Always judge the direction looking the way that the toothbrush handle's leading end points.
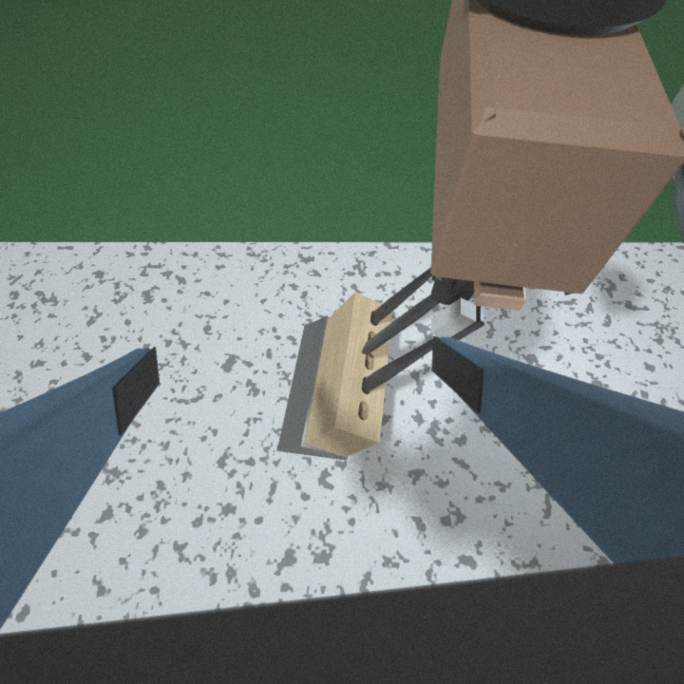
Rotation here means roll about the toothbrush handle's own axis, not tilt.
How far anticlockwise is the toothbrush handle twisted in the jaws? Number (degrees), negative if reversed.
-15
